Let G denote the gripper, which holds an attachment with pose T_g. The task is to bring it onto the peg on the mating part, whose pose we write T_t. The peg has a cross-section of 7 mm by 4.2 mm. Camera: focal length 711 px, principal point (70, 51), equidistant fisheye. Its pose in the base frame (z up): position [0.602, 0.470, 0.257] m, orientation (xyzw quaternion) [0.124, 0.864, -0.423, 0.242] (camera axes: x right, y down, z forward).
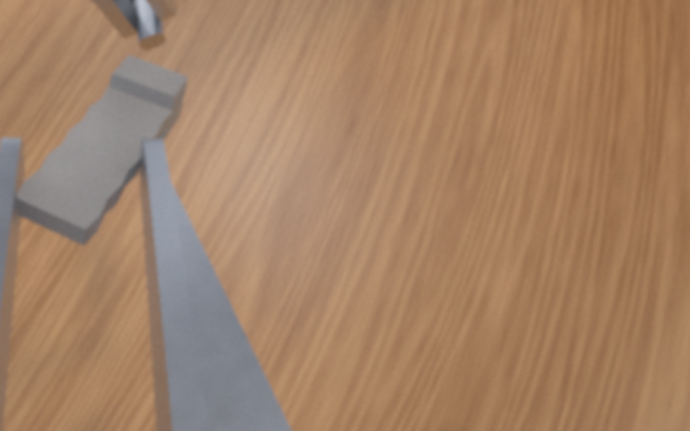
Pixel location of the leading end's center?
(153, 86)
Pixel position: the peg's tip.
(152, 41)
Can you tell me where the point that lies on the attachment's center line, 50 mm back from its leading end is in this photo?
(51, 218)
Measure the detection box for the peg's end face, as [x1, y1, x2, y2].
[139, 33, 165, 50]
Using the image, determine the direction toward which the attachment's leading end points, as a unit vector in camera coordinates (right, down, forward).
[0.47, -0.45, 0.76]
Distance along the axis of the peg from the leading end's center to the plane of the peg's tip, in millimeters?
15.5 mm
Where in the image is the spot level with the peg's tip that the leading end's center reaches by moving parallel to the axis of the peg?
(148, 48)
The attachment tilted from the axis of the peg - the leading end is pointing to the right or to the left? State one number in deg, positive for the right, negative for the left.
26
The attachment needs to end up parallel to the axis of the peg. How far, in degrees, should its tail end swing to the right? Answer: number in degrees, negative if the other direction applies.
26
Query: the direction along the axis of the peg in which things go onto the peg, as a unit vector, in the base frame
[0.00, -1.00, -0.03]
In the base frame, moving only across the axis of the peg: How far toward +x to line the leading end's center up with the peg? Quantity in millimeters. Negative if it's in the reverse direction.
-1.8
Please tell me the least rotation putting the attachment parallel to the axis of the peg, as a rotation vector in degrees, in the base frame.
[-19, -1, 21]
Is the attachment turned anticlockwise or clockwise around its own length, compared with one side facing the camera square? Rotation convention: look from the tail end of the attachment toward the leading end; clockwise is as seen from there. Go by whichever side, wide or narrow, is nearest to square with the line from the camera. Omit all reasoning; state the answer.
anticlockwise
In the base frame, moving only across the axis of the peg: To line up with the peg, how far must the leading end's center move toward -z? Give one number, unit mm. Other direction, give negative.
-1.3
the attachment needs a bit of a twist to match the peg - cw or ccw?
ccw
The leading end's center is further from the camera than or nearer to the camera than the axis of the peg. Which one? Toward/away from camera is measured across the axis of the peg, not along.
further
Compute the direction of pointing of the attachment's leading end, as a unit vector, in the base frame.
[-0.35, -0.87, -0.34]
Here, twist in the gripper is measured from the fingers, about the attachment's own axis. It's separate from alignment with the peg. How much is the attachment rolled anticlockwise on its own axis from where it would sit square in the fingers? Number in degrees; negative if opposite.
-6
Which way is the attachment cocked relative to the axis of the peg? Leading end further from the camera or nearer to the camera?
further
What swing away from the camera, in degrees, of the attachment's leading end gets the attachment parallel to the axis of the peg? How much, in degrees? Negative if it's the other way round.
-11
